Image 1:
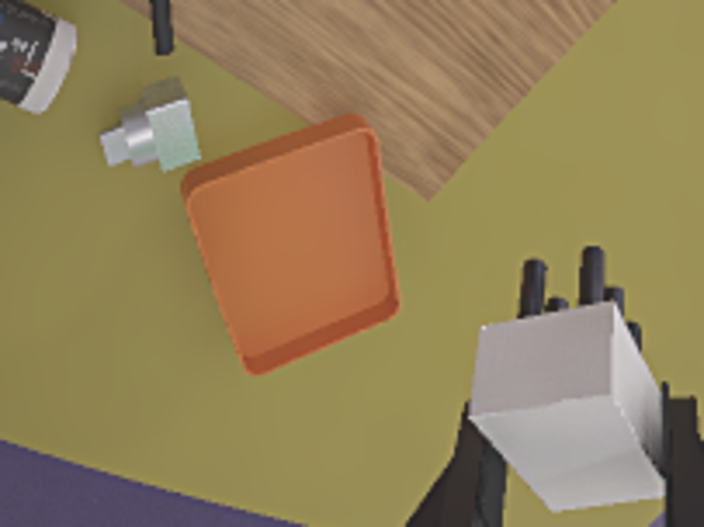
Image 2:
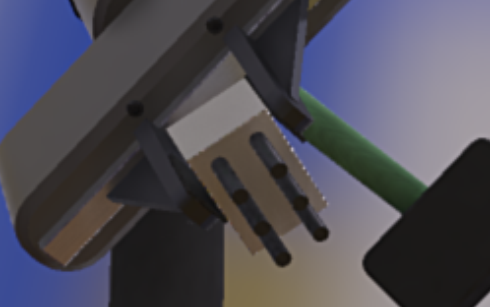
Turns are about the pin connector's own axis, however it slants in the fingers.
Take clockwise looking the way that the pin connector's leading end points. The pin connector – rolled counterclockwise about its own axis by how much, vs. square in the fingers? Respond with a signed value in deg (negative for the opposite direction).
15
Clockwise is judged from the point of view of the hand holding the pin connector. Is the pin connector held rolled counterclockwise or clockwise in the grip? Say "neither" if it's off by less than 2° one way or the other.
counterclockwise
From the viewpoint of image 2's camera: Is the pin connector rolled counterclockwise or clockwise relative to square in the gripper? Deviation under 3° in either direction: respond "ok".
clockwise
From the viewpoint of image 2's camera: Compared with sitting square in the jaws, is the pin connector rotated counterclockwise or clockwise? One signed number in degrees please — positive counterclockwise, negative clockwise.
-15
